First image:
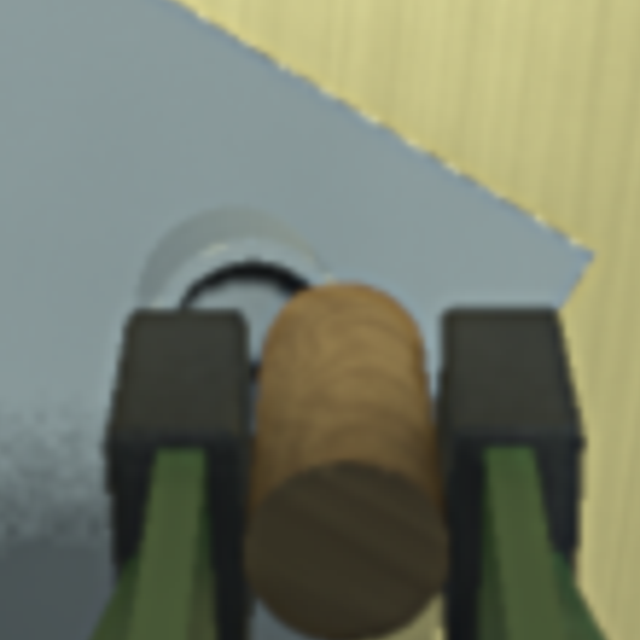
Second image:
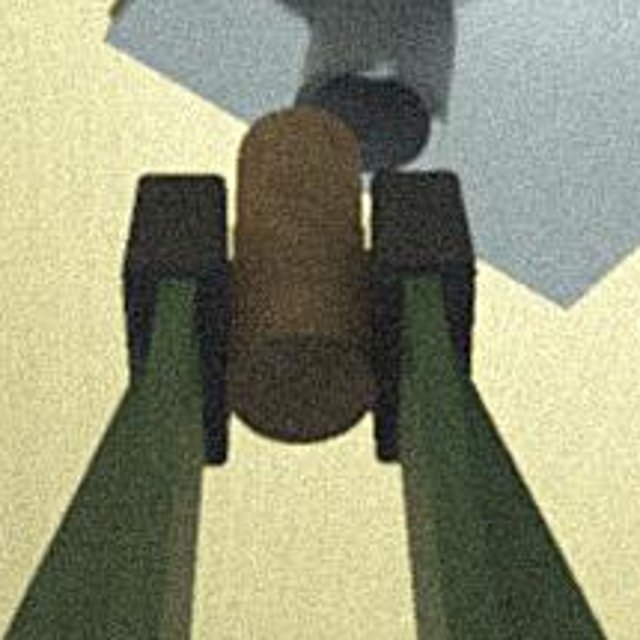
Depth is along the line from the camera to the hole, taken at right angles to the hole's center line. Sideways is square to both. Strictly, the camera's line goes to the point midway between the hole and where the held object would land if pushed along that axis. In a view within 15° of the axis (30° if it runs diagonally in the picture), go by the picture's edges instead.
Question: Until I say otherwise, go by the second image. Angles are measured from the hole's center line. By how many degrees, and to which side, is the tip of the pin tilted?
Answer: 8° to the left

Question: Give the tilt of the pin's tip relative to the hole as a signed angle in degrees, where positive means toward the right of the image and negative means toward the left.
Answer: -8°

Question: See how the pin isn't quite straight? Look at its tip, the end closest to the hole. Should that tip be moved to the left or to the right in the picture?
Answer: Right

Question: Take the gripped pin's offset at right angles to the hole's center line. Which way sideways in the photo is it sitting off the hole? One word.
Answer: left

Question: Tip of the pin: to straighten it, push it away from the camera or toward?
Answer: Toward
